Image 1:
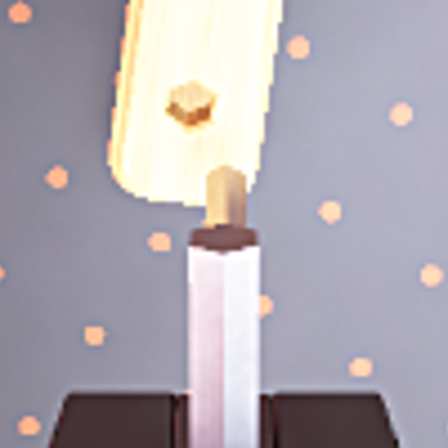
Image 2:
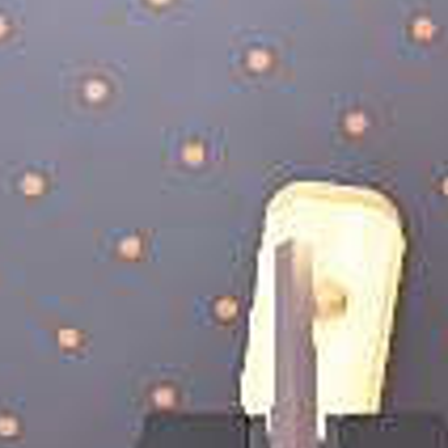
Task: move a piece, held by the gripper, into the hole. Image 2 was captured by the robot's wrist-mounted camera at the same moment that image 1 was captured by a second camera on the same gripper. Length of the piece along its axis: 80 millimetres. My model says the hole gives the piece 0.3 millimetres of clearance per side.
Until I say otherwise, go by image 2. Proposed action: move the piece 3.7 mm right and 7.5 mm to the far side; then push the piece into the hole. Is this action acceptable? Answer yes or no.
No. Twist the piece 7.9 deg clockwise, as seen from its back end. Then make that move, and push it straight in.
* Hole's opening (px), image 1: x=189, y=105
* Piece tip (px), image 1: x=226, y=183
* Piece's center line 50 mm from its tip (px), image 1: x=224, y=416
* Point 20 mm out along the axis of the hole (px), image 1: x=185, y=173
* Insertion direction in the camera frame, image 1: [0.00, -0.22, 0.97]
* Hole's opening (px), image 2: x=327, y=302
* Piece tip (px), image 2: x=293, y=254
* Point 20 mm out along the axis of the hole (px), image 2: x=331, y=374
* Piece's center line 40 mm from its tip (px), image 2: x=294, y=409
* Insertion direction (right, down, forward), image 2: [0.00, -0.18, 0.98]
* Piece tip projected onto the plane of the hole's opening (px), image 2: x=293, y=242
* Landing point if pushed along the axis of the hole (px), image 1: x=226, y=170
